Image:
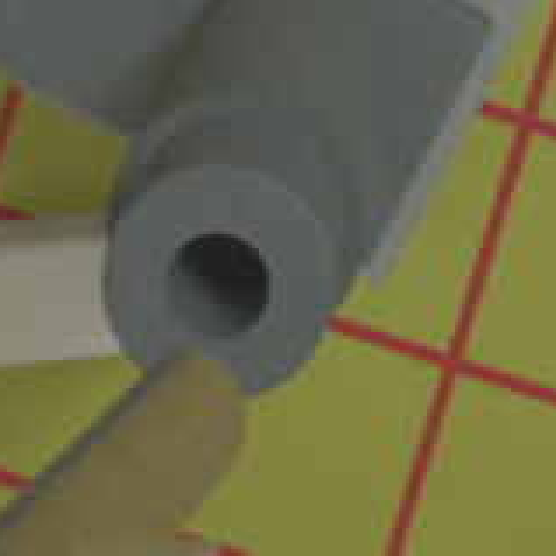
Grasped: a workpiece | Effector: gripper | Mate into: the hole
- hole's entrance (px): [217, 286]
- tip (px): [189, 417]
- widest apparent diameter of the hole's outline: 107 px
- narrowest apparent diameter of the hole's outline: 104 px
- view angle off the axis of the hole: 28.8°
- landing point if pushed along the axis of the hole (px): [240, 239]
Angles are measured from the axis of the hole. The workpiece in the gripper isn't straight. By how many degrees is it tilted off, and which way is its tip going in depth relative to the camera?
5.4°, tip away from the camera
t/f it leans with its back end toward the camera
true
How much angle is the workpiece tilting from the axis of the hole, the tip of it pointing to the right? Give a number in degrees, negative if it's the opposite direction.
+15.1
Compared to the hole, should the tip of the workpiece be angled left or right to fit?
Left.
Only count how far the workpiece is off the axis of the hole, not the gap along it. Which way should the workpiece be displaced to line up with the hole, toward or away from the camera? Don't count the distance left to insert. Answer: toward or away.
away
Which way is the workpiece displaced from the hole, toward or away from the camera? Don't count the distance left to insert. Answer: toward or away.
toward
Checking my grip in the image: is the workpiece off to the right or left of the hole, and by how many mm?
Right, 0.8 mm
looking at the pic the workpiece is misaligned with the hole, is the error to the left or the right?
to the right
